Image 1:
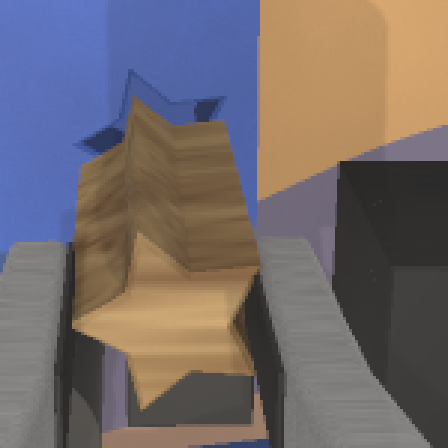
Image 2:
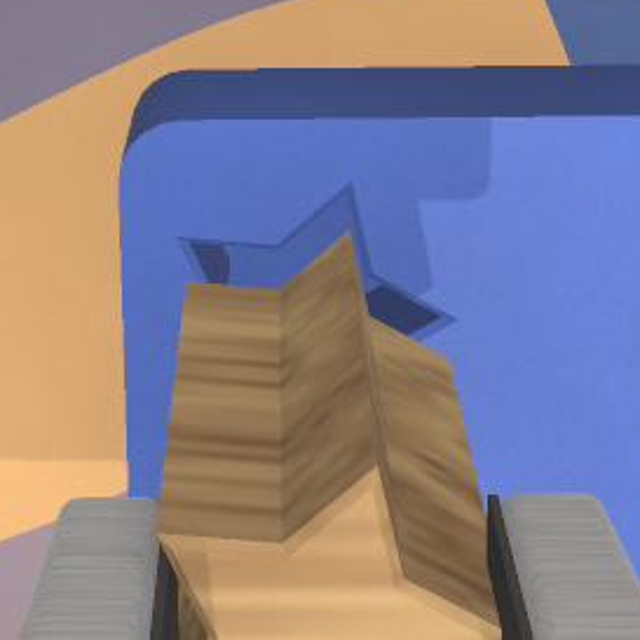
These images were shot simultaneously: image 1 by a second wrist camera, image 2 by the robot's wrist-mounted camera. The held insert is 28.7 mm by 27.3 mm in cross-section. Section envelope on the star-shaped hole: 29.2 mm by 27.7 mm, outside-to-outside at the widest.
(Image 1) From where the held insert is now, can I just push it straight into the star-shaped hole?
Yes. It's lined up and straight, so push it straight in.
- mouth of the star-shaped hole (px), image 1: x=157, y=144
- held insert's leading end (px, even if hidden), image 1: x=159, y=163
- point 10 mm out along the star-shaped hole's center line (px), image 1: x=159, y=165
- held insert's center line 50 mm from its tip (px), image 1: x=172, y=318
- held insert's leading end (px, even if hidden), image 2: x=304, y=356
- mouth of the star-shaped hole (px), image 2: x=303, y=321
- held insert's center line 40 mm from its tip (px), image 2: x=313, y=559
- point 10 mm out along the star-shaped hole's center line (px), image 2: x=305, y=360
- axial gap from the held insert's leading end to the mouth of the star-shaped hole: 9 mm
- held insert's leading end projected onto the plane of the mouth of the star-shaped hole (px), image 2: x=303, y=321
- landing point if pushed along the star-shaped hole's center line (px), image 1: x=157, y=143
